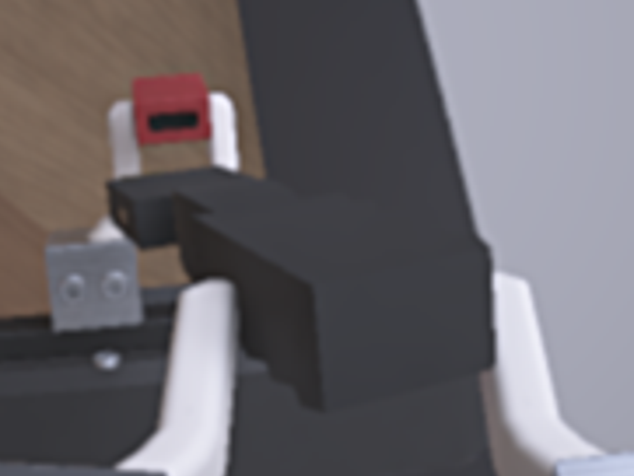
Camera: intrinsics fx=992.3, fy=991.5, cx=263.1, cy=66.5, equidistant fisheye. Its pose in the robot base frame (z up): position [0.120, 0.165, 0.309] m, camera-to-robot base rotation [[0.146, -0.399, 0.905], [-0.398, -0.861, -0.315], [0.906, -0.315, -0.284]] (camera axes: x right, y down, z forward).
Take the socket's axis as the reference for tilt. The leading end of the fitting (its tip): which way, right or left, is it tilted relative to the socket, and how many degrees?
Left, 11°

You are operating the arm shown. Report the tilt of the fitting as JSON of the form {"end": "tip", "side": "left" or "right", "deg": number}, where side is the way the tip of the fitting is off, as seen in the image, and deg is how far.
{"end": "tip", "side": "left", "deg": 11}

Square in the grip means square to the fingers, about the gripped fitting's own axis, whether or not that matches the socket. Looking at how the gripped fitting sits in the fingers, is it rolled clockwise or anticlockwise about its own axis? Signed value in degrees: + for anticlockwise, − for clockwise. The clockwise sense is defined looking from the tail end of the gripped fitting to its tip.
4

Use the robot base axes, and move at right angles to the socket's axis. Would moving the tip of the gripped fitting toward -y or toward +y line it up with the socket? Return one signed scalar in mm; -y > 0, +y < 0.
-3.0

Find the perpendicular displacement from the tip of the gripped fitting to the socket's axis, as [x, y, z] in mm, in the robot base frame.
[3.1, 3.0, 7.4]

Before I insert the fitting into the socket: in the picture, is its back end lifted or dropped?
Lifted

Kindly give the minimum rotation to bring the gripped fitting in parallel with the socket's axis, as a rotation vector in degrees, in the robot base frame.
[0, -14, 3]

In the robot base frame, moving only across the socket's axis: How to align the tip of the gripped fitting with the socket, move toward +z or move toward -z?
+z

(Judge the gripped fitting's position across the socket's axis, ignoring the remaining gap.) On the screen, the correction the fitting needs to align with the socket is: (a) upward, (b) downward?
(a) upward

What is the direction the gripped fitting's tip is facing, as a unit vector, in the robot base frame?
[0.81, -0.15, -0.57]
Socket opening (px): [173, 121]
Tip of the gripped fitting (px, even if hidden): [143, 181]
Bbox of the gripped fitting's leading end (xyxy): [117, 169, 168, 192]
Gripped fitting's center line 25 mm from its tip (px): [182, 203]
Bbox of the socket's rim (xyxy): [146, 109, 200, 133]
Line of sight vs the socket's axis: 14°
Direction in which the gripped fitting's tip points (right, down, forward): [-0.34, -0.02, 0.94]

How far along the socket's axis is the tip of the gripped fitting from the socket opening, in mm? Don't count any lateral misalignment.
Can't tell exactly from nearly end-on: about 11 to 29 mm. A side view would help.
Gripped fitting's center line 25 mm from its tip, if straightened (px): [147, 232]
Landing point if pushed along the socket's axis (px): [140, 155]
